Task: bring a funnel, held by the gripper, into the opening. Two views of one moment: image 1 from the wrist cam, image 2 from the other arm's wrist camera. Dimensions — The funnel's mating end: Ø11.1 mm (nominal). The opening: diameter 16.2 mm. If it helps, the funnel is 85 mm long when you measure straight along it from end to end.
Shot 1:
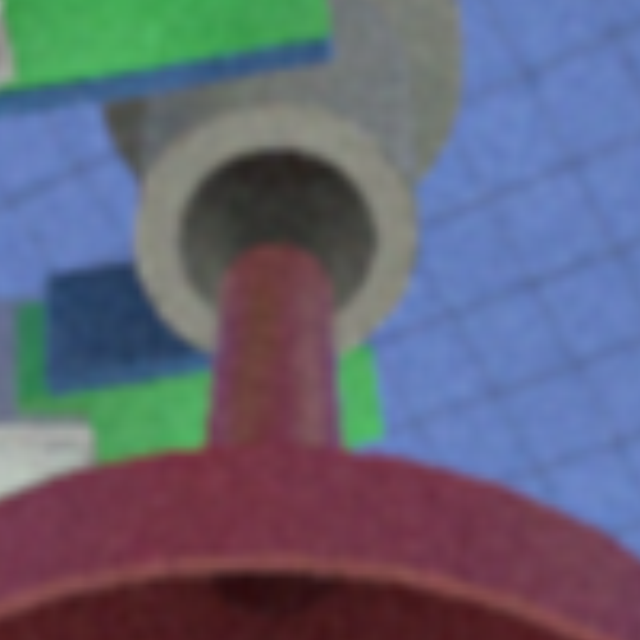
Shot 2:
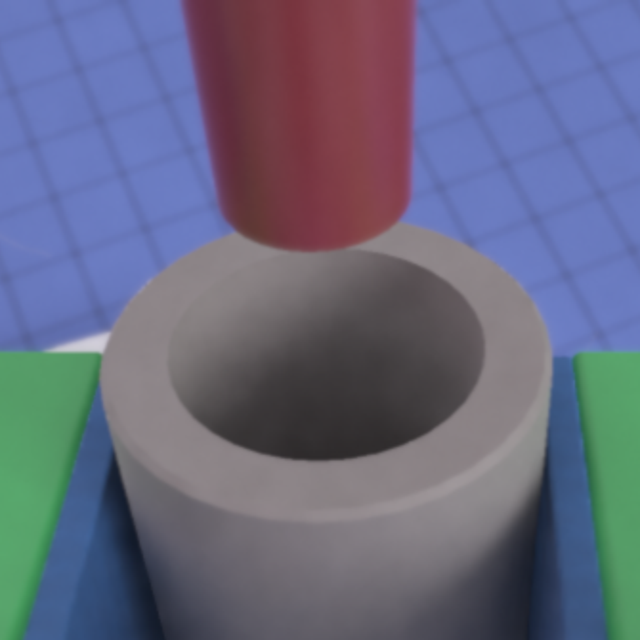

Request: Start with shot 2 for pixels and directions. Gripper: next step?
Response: It's lined up and straight, so guide it straight in.
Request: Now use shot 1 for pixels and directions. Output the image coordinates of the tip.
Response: [276, 298]
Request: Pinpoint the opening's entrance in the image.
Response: [276, 241]
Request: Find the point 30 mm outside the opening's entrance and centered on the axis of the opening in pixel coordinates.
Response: [274, 435]
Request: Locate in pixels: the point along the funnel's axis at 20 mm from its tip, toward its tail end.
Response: [274, 431]
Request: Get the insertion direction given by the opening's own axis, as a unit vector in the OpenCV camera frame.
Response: [0.01, -0.68, 0.73]
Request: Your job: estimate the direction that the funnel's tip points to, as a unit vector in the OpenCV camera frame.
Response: [0.01, -0.68, 0.73]
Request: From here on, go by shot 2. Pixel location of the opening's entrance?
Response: [327, 346]
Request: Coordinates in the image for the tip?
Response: [314, 191]
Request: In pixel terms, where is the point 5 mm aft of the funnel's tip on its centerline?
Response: [306, 92]
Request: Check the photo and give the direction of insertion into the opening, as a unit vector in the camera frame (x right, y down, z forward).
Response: [0.00, 0.66, 0.75]
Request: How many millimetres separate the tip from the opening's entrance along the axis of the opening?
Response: 9.3 mm
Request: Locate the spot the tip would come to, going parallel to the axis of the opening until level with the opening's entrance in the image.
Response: [327, 346]
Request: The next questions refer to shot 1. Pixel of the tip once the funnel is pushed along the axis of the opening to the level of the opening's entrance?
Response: [276, 241]
